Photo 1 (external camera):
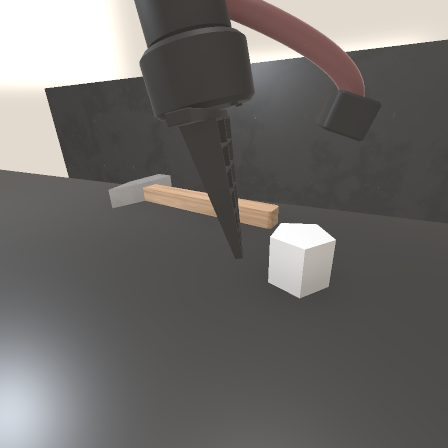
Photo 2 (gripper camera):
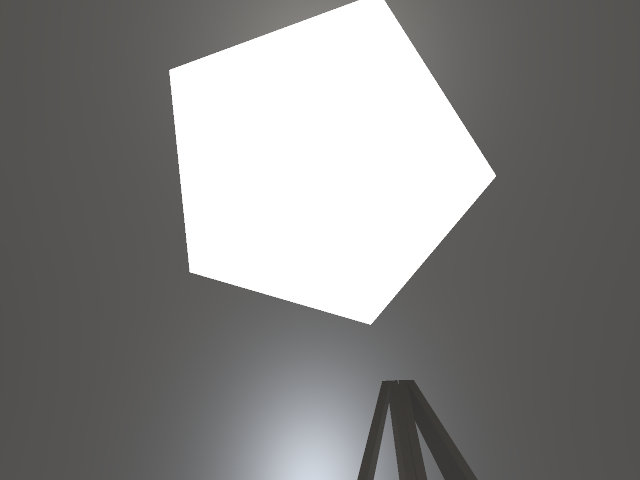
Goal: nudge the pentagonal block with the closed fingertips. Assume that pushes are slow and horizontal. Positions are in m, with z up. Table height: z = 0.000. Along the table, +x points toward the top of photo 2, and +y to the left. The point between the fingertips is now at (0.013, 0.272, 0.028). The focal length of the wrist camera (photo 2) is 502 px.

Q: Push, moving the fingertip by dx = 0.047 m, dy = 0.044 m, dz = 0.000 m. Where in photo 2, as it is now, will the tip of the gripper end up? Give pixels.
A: (168, 167)

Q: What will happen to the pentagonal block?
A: It slides, and turns clockwise by about 25° (seen from above).

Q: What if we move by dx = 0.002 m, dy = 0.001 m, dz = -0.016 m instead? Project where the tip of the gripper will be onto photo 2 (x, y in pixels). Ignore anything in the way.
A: (383, 341)

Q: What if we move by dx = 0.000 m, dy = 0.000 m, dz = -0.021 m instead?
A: (385, 339)

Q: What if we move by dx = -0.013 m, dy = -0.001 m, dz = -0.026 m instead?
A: (386, 371)

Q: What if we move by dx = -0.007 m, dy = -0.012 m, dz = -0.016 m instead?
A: (436, 375)

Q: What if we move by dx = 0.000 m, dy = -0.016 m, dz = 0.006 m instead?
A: (483, 411)
